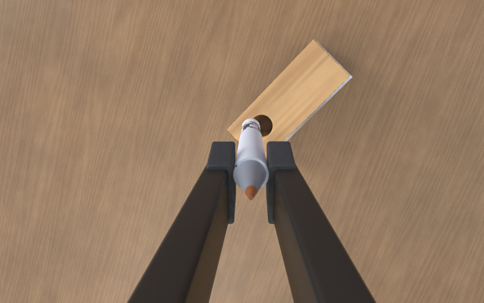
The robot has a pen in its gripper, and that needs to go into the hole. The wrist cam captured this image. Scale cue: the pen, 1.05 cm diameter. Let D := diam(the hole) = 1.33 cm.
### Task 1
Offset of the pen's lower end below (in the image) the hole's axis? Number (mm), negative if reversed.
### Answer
0.2
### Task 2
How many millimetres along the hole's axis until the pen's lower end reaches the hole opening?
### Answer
Can't tell exactly when looking along the axis: roughly 4 to 29 mm. A look from the side would help.
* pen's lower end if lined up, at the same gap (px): [259, 127]
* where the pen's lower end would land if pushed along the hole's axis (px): [253, 126]
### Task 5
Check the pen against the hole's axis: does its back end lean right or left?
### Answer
right
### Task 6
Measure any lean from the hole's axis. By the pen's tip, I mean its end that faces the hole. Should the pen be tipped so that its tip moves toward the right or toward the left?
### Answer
Its tip should move toward the right.
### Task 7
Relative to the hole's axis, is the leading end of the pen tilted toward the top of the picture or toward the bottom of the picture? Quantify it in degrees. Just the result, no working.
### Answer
up, 1 degree
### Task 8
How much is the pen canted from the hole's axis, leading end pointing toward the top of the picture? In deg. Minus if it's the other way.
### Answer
1
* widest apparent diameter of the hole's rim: 22 px
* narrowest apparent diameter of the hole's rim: 22 px
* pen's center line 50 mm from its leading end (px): [250, 139]
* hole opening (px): [261, 125]
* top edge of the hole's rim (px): [261, 114]
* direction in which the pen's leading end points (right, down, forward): [0.02, -0.18, 0.98]
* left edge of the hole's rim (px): [250, 125]
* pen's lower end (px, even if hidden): [250, 127]
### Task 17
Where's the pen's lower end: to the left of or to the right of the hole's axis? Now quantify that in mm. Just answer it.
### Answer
left, 5.2 mm
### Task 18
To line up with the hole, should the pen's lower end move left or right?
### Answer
right
